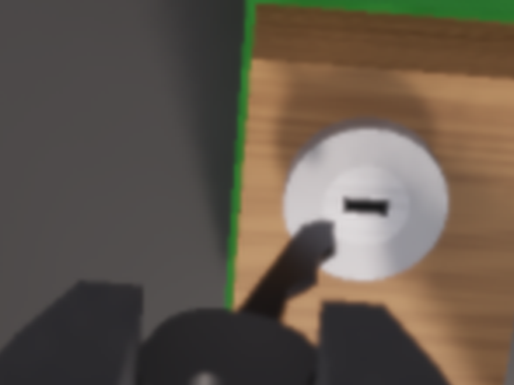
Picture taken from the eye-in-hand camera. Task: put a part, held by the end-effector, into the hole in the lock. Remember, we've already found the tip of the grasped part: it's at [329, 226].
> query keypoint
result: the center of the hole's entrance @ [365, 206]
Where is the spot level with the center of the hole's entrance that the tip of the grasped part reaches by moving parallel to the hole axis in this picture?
[328, 211]
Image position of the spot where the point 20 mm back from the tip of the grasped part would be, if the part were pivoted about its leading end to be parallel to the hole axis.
[334, 290]
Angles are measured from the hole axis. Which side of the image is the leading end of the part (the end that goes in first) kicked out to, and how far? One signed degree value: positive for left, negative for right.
-20°
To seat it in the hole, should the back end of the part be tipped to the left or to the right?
right
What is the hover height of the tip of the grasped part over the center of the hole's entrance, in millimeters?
5.2
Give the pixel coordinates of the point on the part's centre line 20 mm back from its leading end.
[279, 295]
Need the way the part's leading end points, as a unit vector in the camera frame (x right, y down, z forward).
[0.35, -0.45, 0.82]
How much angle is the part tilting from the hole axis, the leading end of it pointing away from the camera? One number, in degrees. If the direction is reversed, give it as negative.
-1
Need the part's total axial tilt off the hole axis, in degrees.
20
